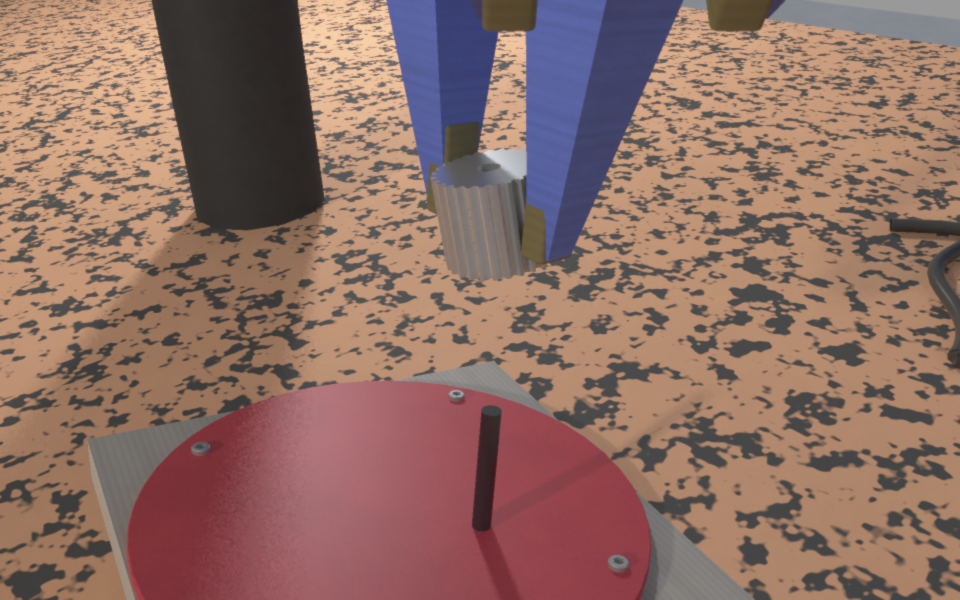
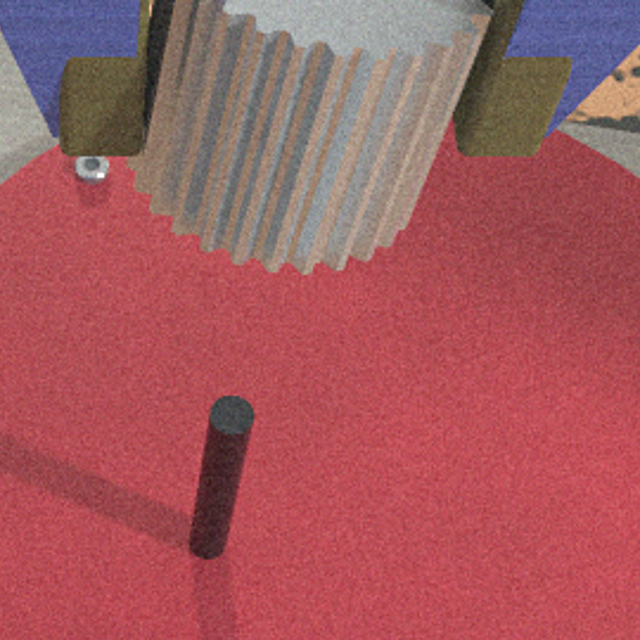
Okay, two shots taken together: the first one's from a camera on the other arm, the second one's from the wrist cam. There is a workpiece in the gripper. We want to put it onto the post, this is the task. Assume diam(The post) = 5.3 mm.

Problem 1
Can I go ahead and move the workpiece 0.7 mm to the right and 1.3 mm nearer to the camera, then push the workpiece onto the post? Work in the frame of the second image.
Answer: Not yet. Tilt the workpiece's rear end 4.8 degrees to the left and 11.8 degrees nearer to the camera, pivoting on its leading end. Then make that move, and push it straight on.
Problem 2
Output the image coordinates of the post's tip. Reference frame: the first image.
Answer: (491, 410)
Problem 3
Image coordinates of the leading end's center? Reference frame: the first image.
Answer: (502, 256)
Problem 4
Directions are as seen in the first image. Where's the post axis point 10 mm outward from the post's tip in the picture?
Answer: (494, 376)
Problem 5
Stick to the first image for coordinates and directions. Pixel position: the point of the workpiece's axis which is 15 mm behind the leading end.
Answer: (493, 196)
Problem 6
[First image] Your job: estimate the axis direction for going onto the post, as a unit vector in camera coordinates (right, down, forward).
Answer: [-0.07, 0.91, 0.41]
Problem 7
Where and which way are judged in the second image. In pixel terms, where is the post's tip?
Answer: (232, 414)
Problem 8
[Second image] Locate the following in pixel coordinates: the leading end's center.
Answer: (270, 168)
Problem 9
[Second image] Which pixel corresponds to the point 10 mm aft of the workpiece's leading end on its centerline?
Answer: (297, 77)
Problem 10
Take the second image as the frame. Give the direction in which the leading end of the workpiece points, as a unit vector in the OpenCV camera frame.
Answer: [-0.12, 0.56, 0.82]
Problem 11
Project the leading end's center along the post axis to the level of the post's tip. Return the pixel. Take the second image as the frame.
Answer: (227, 404)
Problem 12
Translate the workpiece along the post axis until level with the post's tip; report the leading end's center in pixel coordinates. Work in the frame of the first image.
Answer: (488, 412)
